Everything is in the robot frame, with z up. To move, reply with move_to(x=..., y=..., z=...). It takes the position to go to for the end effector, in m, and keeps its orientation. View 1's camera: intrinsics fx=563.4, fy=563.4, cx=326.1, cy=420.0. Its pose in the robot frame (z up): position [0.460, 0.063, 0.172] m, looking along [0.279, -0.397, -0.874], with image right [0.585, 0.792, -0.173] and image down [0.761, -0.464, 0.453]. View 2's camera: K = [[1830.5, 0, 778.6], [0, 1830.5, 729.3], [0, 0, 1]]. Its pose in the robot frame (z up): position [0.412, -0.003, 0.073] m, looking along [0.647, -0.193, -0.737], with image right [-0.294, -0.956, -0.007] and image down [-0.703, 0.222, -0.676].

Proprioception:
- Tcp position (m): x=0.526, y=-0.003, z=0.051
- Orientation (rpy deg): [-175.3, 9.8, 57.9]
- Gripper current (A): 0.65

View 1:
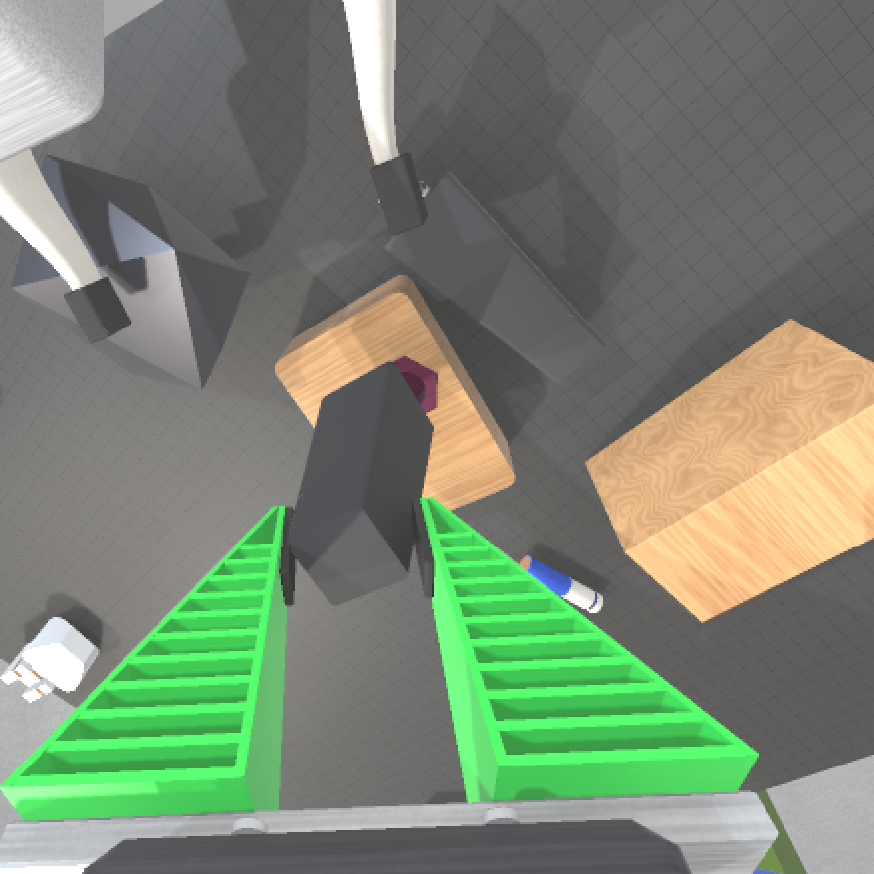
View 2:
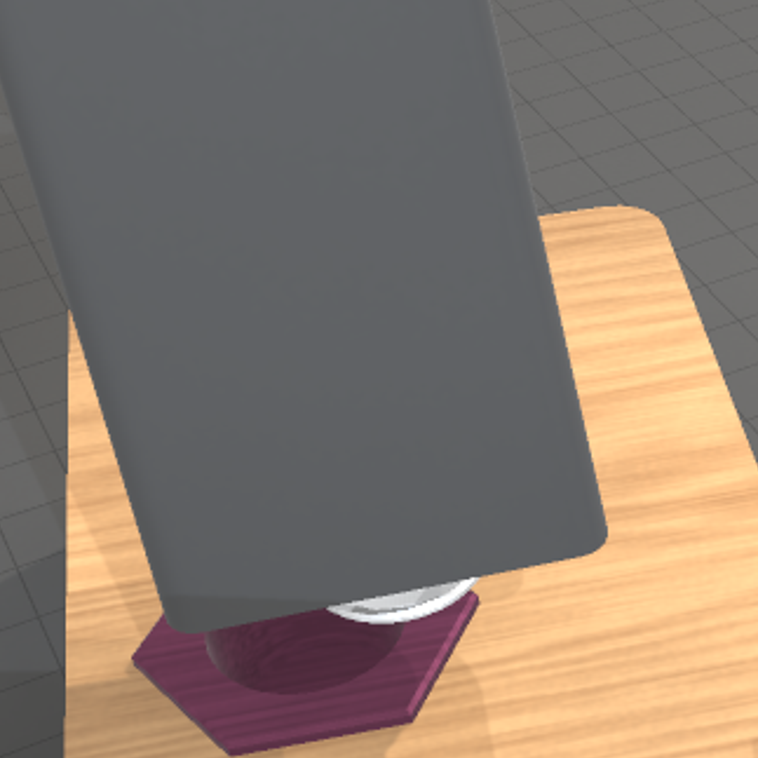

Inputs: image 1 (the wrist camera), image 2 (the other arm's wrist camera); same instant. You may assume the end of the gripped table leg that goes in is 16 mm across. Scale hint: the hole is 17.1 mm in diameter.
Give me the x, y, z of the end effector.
x=0.526, y=-0.003, z=0.051
